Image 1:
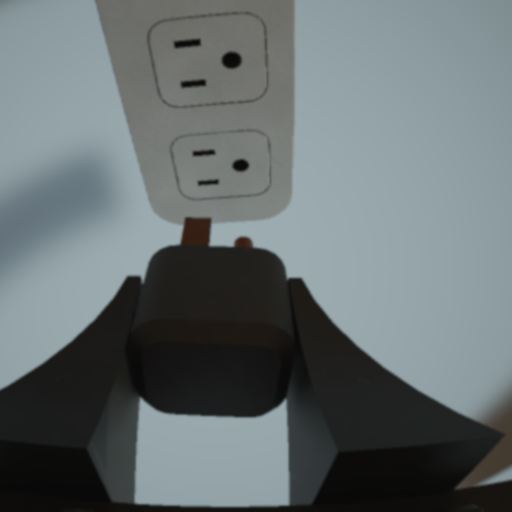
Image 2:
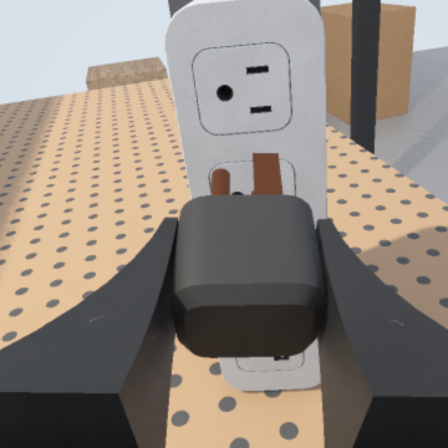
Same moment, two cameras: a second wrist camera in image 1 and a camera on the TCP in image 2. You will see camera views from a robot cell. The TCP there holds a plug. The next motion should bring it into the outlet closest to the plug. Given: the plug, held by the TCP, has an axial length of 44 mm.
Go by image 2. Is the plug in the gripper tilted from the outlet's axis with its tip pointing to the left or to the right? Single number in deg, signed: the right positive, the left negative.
-5

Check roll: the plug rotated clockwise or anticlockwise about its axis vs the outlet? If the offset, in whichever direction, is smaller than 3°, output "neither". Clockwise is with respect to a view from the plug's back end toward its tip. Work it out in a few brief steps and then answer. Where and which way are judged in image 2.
Across its tip, its midline runs from [211, 174] to [276, 173]
Matched to the outlet, that would run from [212, 176] to [276, 171]
So it's rolled about 6° clockwise
Answer: clockwise

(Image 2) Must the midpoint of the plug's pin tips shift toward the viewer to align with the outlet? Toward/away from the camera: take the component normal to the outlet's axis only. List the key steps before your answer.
Image 2: tip at [244, 173], outlet at [243, 91]
Image 1: tip at [219, 242], outlet at [222, 166]
Let g be the gap along the axis, d the offset away from image 2's camera, and s the offset to the right in image 2
s ≈ 2.6 mm
In image 2 it looks 20.0 mm out along the axis: 0.25 g + 0.97 d - 0.03 s = 20.0
In image 1 it looks 18.4 mm out along the axis: 0.66 g - 0.74 d - 0.1 s = 18.4
Solving: g = 39.9 mm, d = 10.4 mm
Answer: yes

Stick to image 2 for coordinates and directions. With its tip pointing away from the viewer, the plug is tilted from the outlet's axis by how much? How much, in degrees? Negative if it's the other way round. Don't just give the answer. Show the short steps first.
Tip at [244, 173]
30 mm back along its center line: [247, 270]
If it were straight, that would be at [239, 237]
The difference has a component of 35.4 px away from the viewer
At about 4.08 px/mm, that's 35.4 / 4.08 = 8.7 mm
Its back end leans asin(8.7 / 30) = 17° that way, so its tip points toward the viewer
Answer: -17

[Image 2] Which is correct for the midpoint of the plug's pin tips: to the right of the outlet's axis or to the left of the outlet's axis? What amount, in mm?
2.6 mm right
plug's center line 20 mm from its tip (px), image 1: [216, 294]
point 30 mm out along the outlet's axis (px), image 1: [224, 239]
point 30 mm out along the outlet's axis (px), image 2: [239, 120]
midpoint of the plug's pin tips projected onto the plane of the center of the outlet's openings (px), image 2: [247, 123]
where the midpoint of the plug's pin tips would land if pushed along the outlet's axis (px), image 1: [217, 140]

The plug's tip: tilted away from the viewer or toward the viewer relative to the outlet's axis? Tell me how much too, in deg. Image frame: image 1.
17° away

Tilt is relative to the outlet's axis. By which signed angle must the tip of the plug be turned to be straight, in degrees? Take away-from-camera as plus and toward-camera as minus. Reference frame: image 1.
-17°
